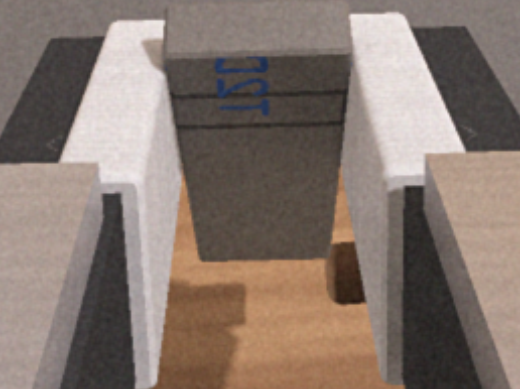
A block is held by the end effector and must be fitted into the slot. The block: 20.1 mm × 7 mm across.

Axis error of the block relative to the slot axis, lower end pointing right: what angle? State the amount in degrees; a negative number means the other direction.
-6
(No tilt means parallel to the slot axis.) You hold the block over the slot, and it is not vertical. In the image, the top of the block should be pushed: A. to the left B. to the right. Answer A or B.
A
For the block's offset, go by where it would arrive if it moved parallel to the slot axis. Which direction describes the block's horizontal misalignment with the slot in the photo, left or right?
Left
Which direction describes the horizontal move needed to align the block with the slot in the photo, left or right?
Right
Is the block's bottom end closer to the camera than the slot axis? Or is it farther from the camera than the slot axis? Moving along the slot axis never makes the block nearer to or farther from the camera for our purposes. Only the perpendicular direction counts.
Closer
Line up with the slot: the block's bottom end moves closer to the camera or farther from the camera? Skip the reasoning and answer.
Farther
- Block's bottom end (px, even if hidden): (263, 238)
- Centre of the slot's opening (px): (393, 268)
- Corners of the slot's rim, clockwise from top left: (322, 243), (455, 232), (468, 295), (328, 306)
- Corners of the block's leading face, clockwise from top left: (202, 220), (324, 217), (327, 257), (201, 260)
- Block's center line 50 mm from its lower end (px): (258, 63)
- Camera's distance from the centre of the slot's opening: 17.0 cm
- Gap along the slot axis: 24.8 mm
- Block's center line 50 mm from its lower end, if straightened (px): (213, 66)
